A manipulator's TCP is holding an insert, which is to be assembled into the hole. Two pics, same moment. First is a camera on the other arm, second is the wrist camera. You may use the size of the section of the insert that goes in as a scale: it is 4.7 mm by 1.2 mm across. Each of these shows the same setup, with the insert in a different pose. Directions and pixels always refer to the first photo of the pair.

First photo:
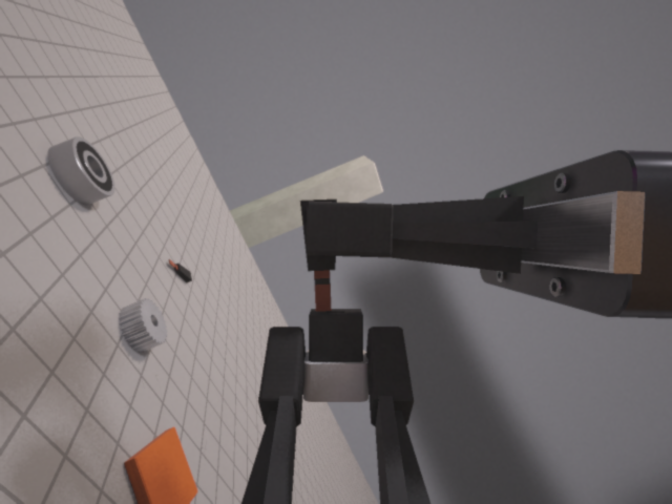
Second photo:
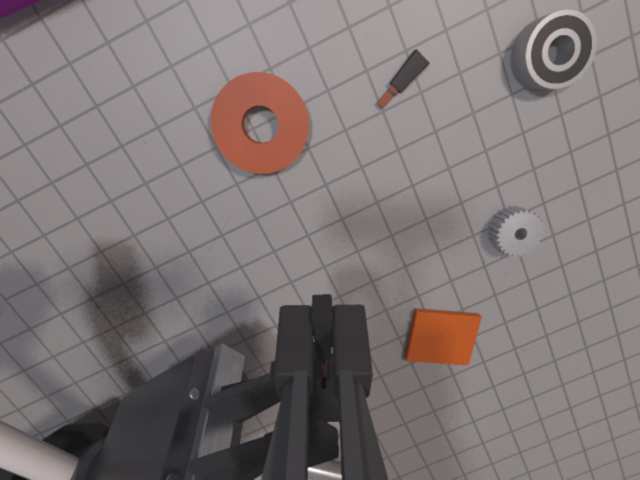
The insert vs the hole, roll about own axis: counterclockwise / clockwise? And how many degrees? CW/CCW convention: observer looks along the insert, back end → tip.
0°
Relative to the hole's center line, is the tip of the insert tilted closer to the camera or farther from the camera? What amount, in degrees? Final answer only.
farther, 1°
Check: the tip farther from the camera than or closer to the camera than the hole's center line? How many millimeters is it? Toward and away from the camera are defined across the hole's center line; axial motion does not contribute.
farther, 0.5 mm
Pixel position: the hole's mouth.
(336, 311)
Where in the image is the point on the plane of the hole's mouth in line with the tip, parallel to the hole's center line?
(323, 311)

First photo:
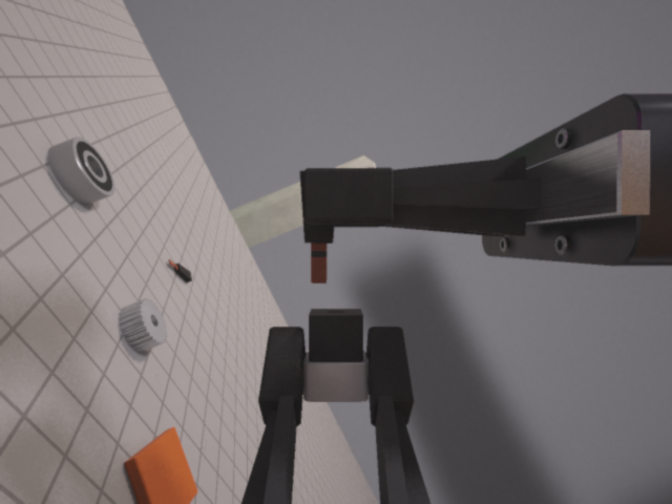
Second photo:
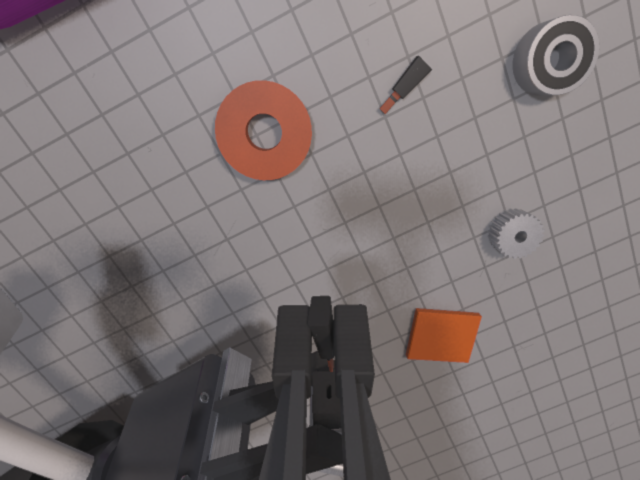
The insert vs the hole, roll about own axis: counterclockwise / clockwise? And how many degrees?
clockwise, 5°
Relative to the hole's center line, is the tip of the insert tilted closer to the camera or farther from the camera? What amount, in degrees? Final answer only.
farther, 6°
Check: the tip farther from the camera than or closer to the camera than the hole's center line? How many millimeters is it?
farther, 1.2 mm
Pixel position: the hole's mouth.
(336, 311)
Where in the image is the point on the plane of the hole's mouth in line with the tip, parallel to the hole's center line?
(318, 311)

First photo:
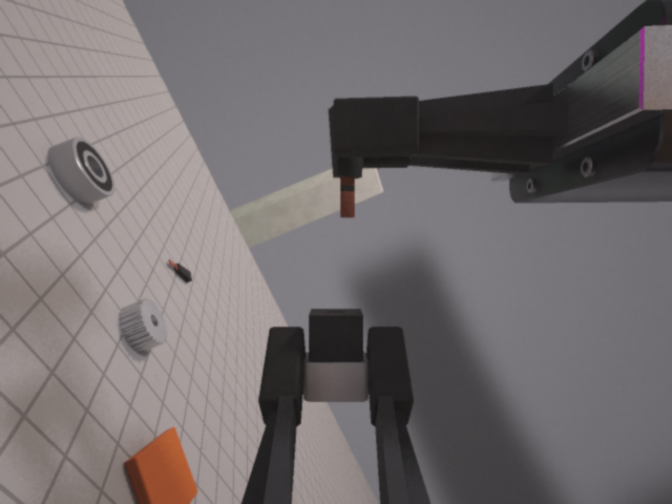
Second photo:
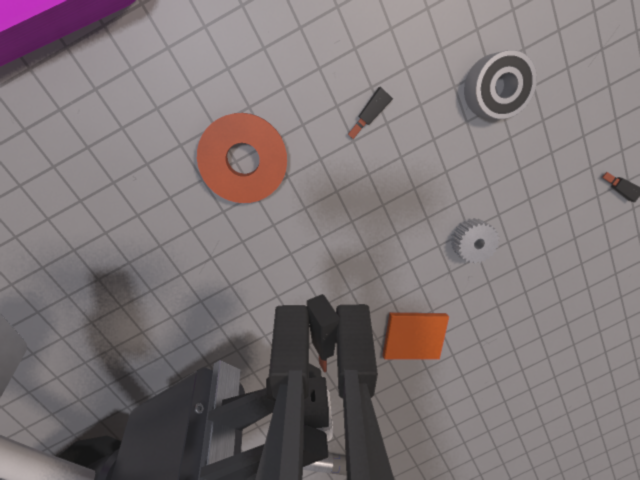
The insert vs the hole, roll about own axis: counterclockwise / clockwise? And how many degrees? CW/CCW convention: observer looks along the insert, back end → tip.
counterclockwise, 23°
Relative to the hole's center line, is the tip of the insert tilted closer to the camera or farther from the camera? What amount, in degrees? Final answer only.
0°
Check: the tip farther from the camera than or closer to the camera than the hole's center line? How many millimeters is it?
farther, 3.9 mm
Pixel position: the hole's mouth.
(336, 311)
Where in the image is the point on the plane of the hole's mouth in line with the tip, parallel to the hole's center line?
(347, 309)

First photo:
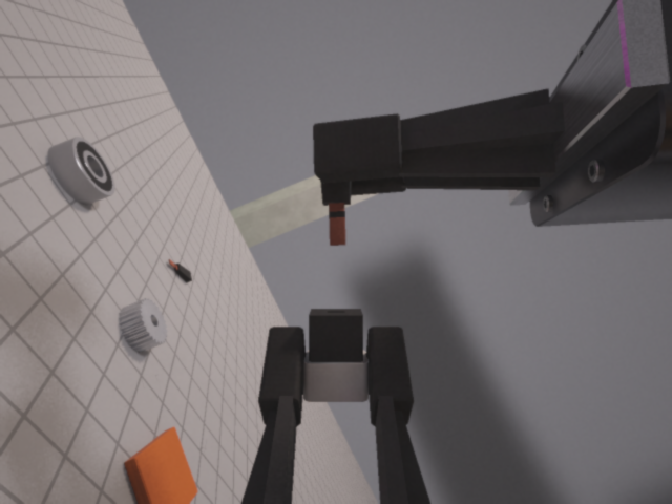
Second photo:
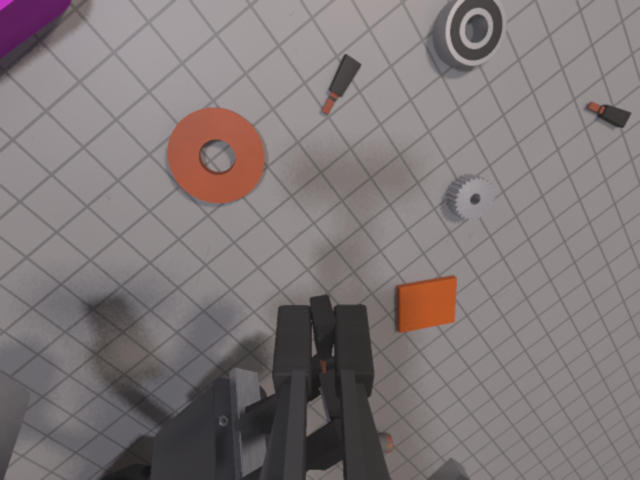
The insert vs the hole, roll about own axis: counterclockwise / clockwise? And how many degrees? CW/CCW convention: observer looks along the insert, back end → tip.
clockwise, 2°
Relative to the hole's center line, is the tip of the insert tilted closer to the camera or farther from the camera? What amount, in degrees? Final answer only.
closer, 7°
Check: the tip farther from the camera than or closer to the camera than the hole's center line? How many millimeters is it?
closer, 3.3 mm
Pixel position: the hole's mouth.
(336, 311)
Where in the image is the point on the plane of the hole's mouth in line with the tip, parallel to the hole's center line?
(337, 313)

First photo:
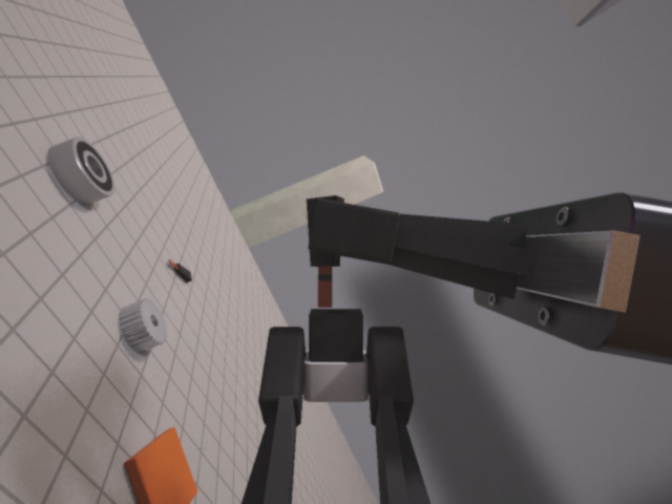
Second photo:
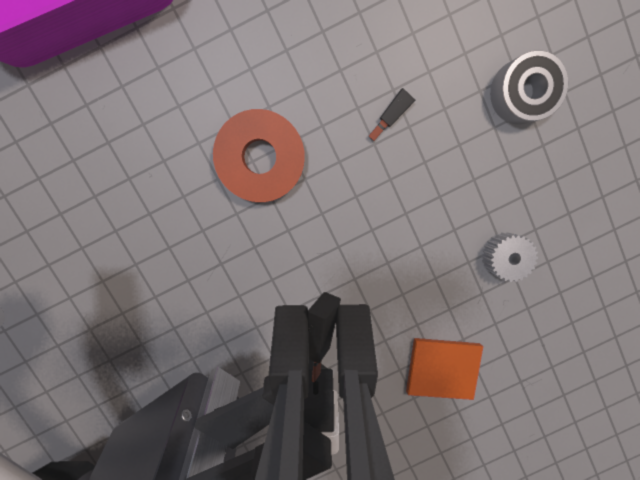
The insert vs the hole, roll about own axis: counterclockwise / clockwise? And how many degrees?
clockwise, 28°
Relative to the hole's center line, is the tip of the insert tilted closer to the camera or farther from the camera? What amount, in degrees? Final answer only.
closer, 7°
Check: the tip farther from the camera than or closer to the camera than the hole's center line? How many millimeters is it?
farther, 0.1 mm
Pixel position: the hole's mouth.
(336, 311)
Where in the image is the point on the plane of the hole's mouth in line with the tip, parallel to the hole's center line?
(324, 311)
